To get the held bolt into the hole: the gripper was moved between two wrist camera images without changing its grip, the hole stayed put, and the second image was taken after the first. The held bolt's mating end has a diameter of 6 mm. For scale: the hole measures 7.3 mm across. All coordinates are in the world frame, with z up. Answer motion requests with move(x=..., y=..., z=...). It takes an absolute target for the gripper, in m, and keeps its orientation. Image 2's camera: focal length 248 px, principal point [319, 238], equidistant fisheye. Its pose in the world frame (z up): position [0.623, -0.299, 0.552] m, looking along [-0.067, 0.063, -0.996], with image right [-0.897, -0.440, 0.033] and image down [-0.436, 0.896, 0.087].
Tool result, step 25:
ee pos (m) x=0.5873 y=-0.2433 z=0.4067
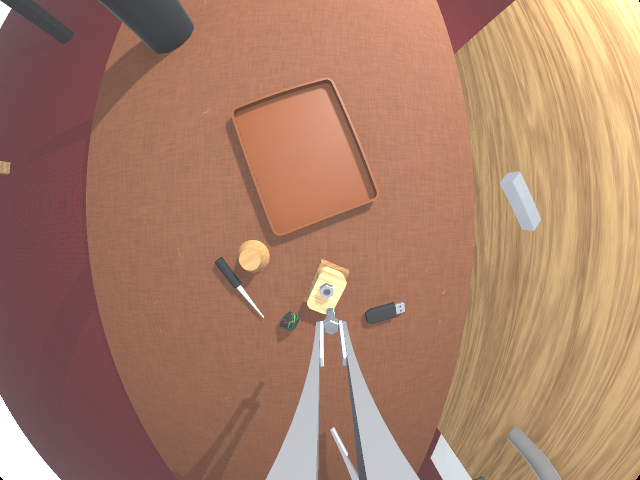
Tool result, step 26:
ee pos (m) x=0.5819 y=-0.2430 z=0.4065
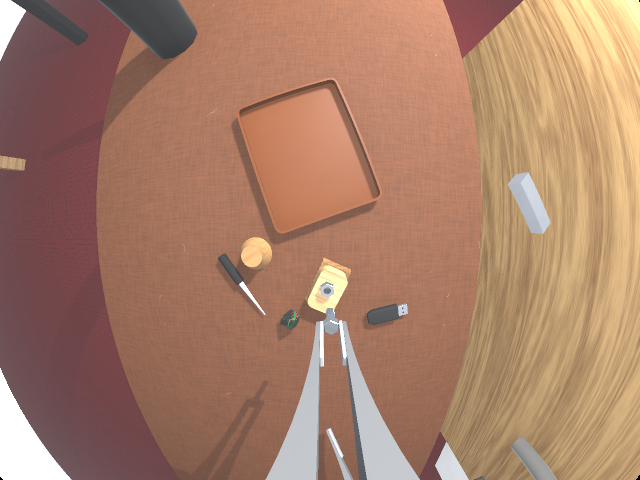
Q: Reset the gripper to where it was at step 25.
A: move(x=0.5873, y=-0.2433, z=0.4067)
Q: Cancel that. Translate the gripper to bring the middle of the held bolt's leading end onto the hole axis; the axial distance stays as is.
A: move(x=0.5763, y=-0.2301, z=0.4051)
